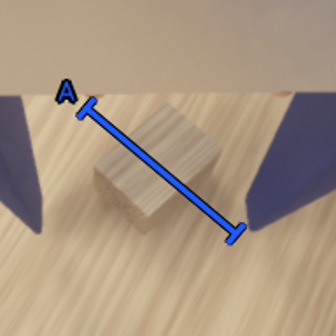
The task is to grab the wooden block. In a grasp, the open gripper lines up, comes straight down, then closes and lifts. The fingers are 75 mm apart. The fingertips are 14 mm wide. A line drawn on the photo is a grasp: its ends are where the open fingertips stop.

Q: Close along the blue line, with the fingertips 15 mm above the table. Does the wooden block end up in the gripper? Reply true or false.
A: true
